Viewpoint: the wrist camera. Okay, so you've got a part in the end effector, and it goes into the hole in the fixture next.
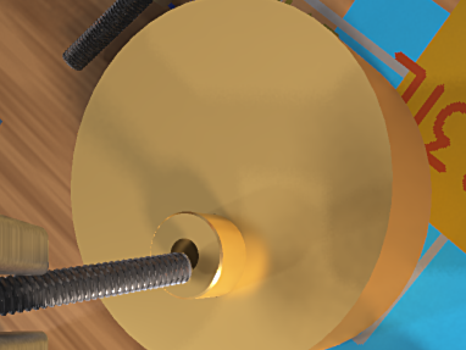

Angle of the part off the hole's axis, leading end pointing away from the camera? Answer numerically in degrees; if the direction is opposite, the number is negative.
-18

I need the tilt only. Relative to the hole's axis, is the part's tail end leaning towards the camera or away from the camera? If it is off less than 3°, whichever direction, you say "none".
away

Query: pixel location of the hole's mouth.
[184, 255]

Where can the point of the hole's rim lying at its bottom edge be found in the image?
[184, 272]

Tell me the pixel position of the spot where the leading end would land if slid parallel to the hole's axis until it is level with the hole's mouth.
[192, 267]

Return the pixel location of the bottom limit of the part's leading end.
[185, 282]

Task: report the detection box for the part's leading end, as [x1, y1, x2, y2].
[174, 252, 192, 282]

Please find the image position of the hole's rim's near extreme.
[198, 255]

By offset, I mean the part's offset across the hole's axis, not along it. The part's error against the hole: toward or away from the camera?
Toward

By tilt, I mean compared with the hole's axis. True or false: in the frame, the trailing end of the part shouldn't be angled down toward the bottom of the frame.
True

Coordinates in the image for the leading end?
[183, 267]

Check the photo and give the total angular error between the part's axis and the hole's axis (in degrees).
19
